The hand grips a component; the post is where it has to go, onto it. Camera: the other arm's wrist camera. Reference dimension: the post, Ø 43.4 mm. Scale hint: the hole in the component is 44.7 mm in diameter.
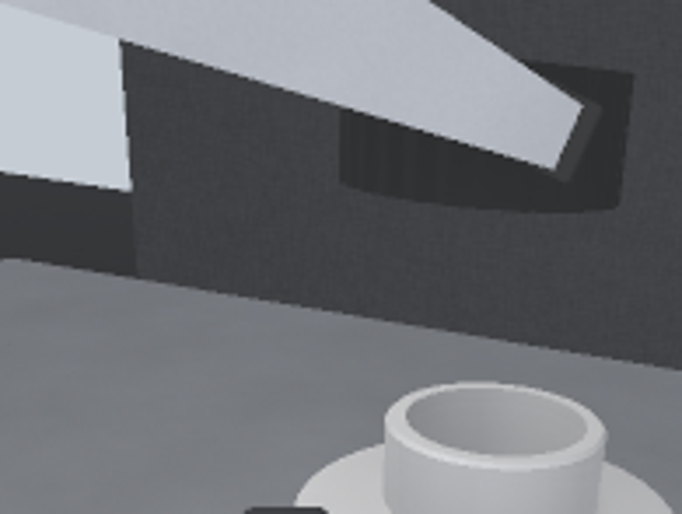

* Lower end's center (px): (481, 190)
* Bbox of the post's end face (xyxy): [390, 382, 602, 463]
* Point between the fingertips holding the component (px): (567, 128)
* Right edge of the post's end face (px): (602, 427)
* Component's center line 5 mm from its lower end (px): (483, 161)
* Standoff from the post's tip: 0.0432 m
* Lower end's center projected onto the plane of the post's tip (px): (466, 415)
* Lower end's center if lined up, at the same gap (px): (515, 194)
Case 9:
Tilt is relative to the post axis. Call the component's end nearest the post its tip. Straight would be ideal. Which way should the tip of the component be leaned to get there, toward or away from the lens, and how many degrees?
Away from the lens, 2°
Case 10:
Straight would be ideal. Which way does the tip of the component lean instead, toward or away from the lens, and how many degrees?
Toward the lens, 2°
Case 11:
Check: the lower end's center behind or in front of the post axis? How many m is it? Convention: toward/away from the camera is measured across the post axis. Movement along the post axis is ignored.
0.0009 m behind
